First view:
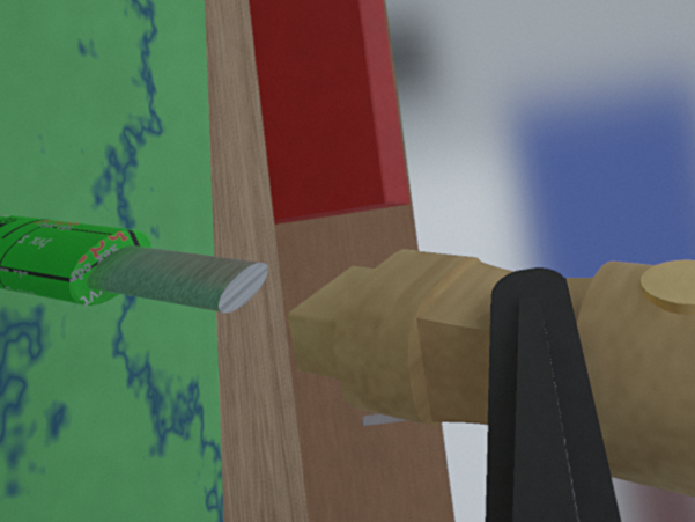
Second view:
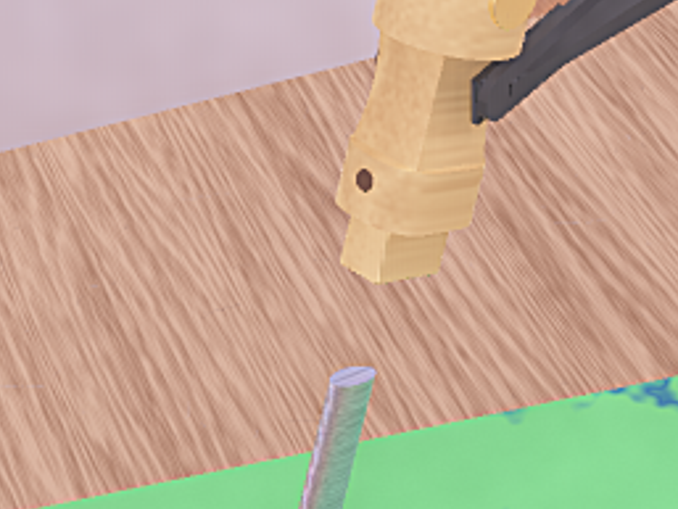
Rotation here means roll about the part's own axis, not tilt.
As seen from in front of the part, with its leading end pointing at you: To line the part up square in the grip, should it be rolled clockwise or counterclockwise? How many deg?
clockwise, 10°
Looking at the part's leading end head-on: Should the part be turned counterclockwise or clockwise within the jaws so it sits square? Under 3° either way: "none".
clockwise
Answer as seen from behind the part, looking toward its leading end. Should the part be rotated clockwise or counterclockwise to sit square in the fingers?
counterclockwise
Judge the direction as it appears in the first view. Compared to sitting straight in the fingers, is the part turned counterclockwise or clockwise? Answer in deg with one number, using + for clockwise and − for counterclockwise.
10
